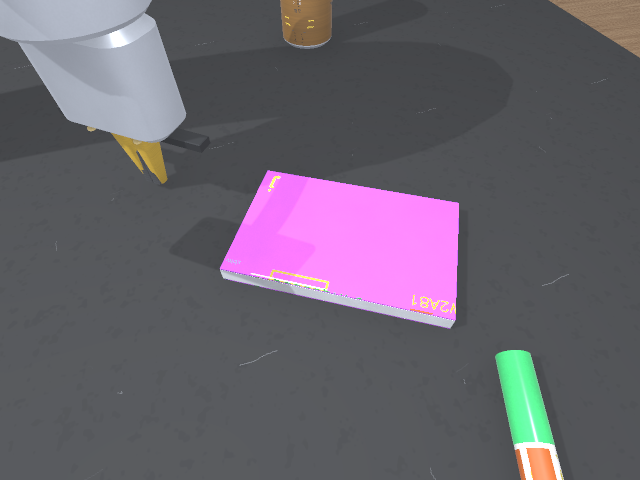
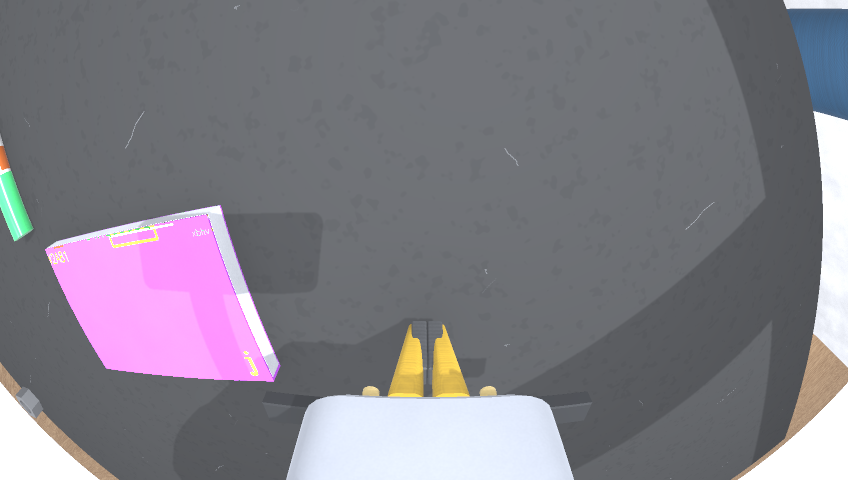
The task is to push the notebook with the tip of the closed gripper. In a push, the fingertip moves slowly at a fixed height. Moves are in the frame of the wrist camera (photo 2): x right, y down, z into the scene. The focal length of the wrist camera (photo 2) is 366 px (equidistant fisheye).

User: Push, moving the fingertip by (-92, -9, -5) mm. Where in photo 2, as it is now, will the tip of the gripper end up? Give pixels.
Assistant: (219, 301)

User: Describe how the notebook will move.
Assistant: It slides along with almost no turn.
